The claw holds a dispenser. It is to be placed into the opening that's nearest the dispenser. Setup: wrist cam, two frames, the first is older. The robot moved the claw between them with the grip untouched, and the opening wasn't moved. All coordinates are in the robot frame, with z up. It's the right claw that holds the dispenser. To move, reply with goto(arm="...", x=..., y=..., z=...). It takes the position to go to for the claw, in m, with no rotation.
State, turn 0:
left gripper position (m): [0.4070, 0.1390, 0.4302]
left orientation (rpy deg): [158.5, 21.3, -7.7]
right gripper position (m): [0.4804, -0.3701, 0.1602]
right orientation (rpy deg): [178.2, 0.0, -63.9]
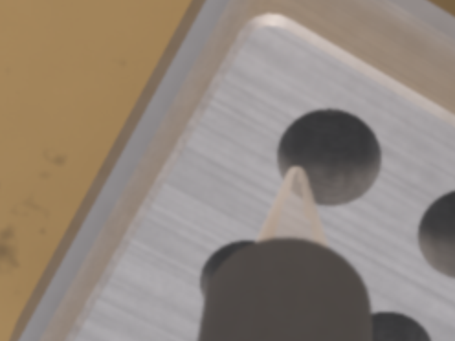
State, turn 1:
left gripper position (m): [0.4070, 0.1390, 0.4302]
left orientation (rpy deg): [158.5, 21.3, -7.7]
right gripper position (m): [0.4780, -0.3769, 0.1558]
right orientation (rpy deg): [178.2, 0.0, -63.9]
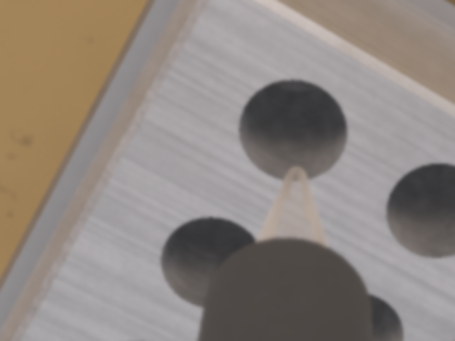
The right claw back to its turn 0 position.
goto(arm="right", x=0.4804, y=-0.3701, z=0.1602)
